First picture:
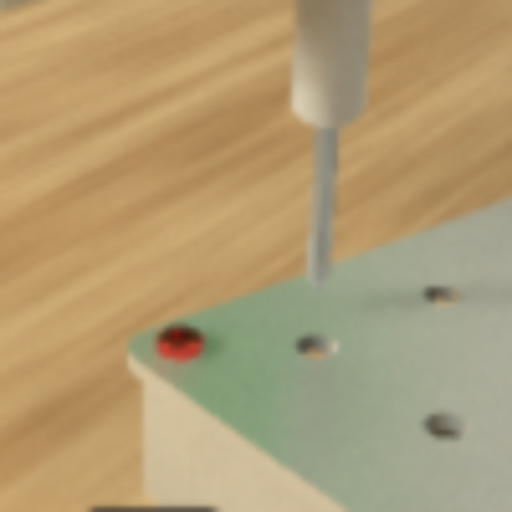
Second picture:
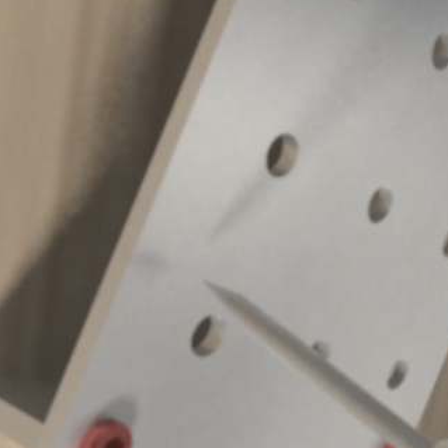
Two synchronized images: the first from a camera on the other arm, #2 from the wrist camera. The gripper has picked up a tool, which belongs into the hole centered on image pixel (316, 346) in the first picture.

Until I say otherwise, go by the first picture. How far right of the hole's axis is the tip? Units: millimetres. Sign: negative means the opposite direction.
-0.3

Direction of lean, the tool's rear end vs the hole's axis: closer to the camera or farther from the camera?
Closer

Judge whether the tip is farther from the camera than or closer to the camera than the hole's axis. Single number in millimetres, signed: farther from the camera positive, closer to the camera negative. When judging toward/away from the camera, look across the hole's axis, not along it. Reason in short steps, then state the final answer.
The first picture: tip at (317, 292), hole at (316, 346)
The second picture: tip at (203, 281), hole at (208, 335)
Let g be the gap along the axis, d the offset away from the first picture's camera, and s the offset to the right in the first picture
s ≈ -0.3 mm
In the first picture it looks 6.3 mm out along the axis: 0.86 g + 0.5 d = 6.3
In the second picture it looks -2.8 mm out along the axis: 0.78 g - 0.52 d + 0.34 s = -2.8
Solving: g = 2.3 mm, d = 8.6 mm
Answer: +8.6
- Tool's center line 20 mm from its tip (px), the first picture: (324, 172)
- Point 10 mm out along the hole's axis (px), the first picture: (320, 267)
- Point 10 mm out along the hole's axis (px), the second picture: (280, 371)
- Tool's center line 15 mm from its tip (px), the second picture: (321, 373)
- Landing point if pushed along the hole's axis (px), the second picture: (187, 273)
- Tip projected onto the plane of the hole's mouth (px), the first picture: (316, 309)
